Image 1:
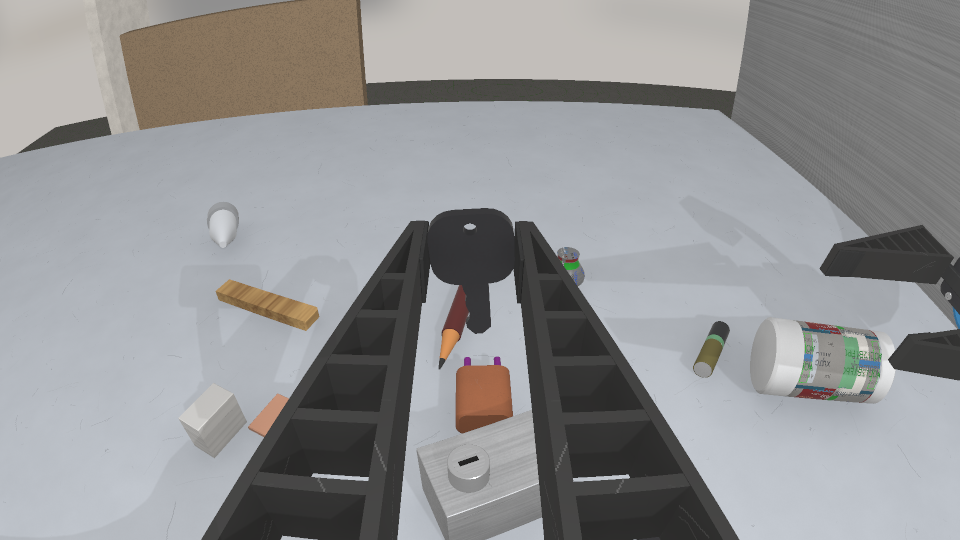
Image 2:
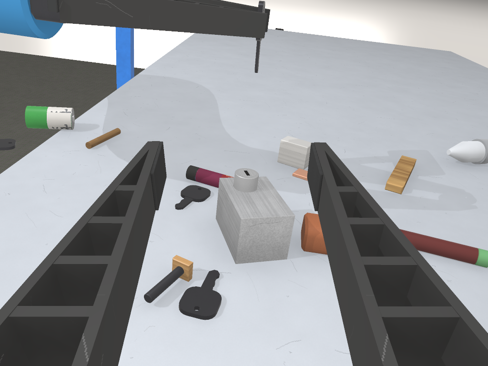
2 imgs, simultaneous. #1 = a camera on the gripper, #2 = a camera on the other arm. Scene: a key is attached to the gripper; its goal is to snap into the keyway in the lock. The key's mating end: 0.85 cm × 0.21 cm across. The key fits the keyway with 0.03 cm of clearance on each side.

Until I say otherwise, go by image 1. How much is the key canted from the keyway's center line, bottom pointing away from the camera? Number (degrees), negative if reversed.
2
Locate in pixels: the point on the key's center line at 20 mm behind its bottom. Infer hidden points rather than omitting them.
[474, 285]
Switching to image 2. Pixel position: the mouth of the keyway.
[246, 173]
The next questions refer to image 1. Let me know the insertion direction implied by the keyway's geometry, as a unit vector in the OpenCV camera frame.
[0.00, 0.82, 0.58]
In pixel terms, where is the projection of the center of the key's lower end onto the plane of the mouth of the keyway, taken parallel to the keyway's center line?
[478, 464]
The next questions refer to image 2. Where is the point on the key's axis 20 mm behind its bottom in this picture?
[258, 42]
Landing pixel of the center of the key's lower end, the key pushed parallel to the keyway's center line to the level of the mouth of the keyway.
[243, 175]
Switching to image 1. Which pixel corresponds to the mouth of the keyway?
[468, 461]
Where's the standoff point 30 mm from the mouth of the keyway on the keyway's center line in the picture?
[467, 420]
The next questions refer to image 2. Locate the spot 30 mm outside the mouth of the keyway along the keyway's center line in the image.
[251, 137]
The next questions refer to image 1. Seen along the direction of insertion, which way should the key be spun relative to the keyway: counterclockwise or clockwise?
It should be spun counterclockwise.
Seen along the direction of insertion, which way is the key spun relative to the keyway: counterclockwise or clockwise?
It's spun clockwise.
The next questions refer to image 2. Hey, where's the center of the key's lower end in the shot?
[256, 72]
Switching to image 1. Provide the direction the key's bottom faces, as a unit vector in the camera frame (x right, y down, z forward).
[0.06, 0.79, 0.61]
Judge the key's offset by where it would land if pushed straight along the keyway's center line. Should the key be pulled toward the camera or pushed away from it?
pushed
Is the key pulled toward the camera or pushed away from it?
pulled
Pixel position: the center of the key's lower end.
[478, 331]
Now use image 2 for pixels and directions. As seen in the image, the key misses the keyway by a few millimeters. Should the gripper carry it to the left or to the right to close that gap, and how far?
To the right, 2.2 mm
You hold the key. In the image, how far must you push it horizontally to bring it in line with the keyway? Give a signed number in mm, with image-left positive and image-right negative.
-2.2 mm
